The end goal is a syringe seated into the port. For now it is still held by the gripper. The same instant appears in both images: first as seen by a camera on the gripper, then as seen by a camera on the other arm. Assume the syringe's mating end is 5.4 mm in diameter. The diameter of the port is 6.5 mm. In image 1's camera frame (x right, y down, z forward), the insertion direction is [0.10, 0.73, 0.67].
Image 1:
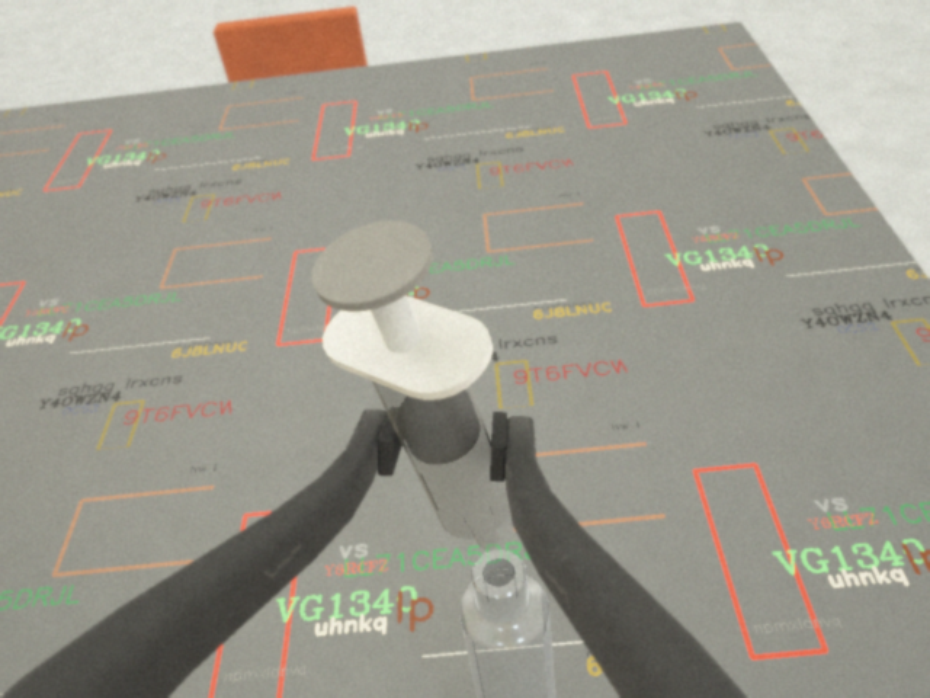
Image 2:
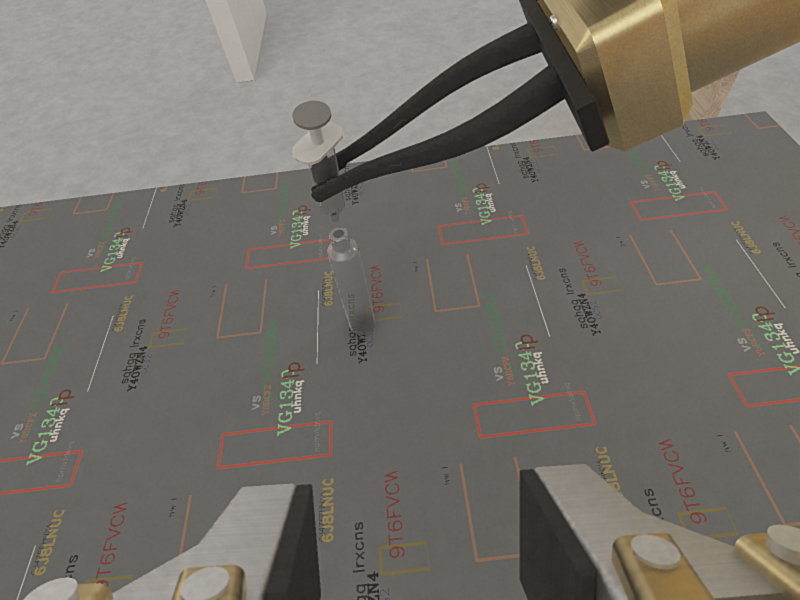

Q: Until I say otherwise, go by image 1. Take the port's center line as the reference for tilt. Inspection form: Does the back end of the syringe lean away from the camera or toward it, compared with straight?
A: The back end leans 2° toward the camera.

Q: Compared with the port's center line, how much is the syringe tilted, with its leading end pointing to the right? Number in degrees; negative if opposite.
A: 8

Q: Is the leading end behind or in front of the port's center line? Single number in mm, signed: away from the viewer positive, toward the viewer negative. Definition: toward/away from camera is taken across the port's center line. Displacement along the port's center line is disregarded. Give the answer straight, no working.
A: -0.5

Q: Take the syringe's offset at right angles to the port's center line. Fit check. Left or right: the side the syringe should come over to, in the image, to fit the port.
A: Right

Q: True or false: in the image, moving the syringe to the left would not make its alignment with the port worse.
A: False
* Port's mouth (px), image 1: (498,572)
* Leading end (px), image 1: (488,539)
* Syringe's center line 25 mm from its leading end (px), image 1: (455,462)
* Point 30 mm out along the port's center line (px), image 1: (484,477)
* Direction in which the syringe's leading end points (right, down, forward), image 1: [0.24, 0.68, 0.69]
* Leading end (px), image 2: (335,219)
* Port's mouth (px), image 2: (338,233)
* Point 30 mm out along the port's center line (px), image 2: (327,193)
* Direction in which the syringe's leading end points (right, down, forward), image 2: [0.03, 0.49, 0.87]
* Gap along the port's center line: 12.2 mm
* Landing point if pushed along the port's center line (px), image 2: (339,234)
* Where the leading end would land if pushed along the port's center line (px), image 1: (493,575)
